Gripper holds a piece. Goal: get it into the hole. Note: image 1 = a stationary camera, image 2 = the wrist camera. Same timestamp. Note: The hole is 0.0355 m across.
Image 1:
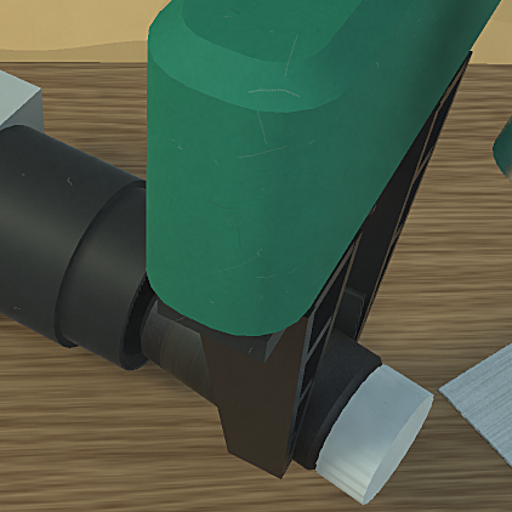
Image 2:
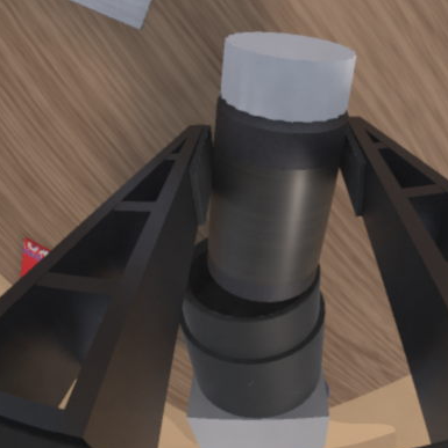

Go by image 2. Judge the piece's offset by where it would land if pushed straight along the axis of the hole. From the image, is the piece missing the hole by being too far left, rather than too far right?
No
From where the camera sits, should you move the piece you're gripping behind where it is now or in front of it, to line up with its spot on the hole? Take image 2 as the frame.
Behind
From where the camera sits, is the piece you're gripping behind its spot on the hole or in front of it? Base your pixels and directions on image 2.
In front
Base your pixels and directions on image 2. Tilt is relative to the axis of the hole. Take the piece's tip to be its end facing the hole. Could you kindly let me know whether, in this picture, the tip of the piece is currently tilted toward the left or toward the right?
The tip is tilted toward the left.
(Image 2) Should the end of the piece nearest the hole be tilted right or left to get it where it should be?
right
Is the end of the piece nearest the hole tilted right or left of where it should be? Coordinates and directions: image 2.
left
